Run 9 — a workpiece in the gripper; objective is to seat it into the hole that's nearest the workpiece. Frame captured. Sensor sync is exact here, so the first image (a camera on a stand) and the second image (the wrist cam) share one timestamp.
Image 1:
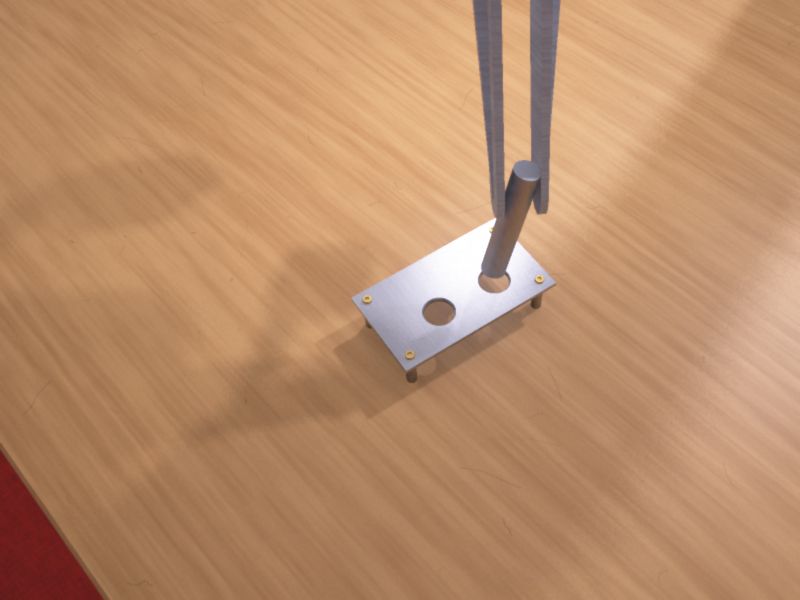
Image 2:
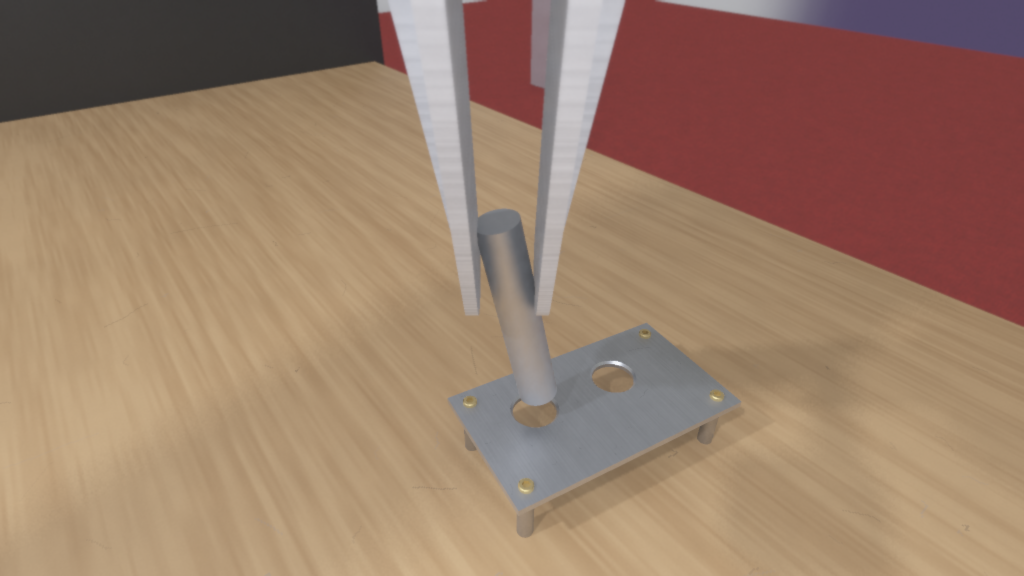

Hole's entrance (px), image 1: [494, 279]
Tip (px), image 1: [493, 268]
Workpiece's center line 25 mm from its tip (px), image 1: [506, 231]
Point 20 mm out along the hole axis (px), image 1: [495, 253]
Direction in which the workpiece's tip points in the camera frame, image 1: [-0.14, 0.61, 0.78]
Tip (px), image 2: [537, 390]
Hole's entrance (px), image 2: [534, 408]
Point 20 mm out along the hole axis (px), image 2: [536, 361]
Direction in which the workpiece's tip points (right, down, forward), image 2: [0.19, 0.78, 0.60]
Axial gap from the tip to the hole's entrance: 0.84 cm
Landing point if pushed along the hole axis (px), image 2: [537, 409]
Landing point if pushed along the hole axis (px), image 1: [492, 279]
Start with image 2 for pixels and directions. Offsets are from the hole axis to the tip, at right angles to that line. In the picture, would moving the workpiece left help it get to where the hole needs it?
Yes
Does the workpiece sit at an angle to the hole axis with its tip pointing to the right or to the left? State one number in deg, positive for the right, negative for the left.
11
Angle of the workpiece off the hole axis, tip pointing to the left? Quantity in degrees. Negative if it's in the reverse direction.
-11
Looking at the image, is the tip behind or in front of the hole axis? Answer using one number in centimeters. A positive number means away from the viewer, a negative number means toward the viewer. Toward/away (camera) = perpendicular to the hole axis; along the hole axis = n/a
-0.04
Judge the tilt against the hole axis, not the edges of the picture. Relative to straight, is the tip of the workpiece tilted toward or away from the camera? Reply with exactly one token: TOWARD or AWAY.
AWAY
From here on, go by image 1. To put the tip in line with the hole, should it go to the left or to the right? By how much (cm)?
0.08 cm right
